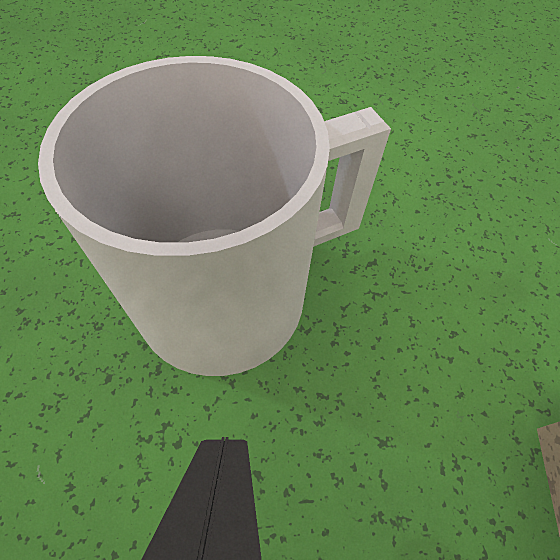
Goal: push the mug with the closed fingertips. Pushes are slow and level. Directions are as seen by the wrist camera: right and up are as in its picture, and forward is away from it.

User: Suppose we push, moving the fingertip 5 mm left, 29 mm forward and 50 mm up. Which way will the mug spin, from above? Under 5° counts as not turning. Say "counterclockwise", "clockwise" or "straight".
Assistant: straight

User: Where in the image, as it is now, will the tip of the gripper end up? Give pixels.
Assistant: (222, 250)

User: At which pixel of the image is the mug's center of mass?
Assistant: (226, 241)

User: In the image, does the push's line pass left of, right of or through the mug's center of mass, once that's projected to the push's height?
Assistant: Through it

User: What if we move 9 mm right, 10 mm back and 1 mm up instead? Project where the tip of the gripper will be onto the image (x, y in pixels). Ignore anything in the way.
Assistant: (258, 469)

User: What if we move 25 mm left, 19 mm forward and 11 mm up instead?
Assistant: (145, 386)

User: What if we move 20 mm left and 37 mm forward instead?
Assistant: (180, 403)

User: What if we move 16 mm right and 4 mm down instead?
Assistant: (290, 469)

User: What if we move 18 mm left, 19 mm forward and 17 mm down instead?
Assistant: (170, 483)

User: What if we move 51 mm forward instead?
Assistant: (244, 392)

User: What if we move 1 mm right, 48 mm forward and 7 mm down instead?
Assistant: (246, 413)
